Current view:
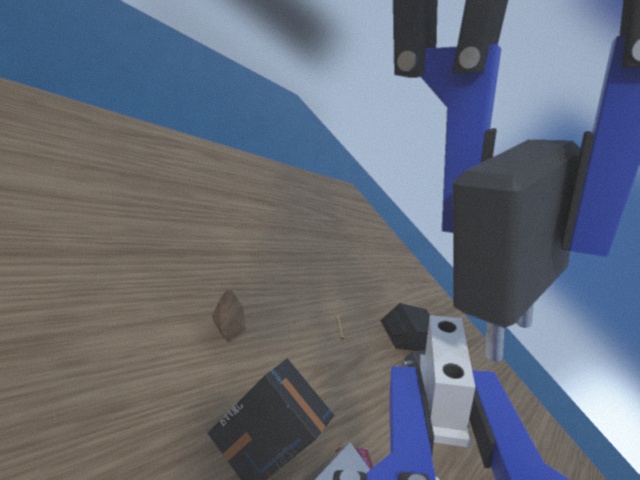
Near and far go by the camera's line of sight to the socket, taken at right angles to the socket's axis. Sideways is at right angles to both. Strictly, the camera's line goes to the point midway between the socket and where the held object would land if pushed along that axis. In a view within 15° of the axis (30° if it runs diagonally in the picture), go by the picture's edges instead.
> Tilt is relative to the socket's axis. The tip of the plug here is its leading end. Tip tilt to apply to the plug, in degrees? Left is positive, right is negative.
+7°
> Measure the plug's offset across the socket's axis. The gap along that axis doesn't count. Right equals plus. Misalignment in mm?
15 mm
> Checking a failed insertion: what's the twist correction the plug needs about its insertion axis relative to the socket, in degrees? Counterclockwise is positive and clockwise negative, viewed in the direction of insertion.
37°
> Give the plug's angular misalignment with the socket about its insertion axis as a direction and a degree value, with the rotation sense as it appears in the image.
clockwise 37 deg
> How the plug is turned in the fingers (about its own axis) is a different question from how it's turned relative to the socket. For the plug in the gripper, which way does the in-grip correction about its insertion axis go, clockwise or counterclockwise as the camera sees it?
counterclockwise
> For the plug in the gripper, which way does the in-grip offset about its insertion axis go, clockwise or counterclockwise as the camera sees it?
clockwise
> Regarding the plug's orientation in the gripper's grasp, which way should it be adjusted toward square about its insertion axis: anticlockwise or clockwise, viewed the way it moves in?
Anticlockwise
